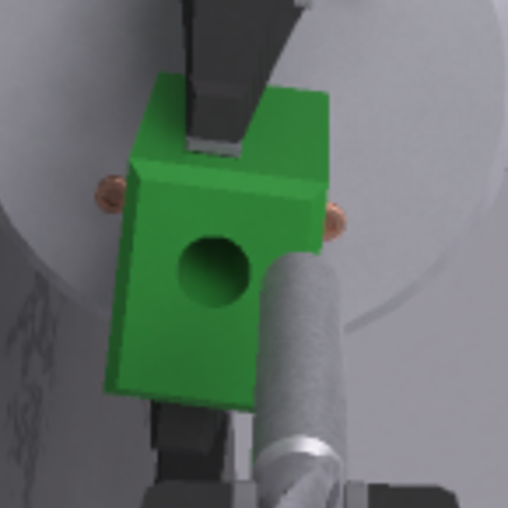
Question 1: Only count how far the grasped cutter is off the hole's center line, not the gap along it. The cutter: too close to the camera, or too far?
Too close
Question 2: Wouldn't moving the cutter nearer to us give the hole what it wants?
No
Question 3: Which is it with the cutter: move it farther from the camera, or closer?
Move it farther from the camera, 6.9 mm.
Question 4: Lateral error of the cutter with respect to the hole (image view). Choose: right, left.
Right
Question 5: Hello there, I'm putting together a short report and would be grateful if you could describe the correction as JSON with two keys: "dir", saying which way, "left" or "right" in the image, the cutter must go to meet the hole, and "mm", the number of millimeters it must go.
{"dir": "left", "mm": 7.8}
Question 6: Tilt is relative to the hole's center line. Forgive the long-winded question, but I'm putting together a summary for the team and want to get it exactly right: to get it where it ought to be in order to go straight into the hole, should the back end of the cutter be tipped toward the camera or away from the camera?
Toward
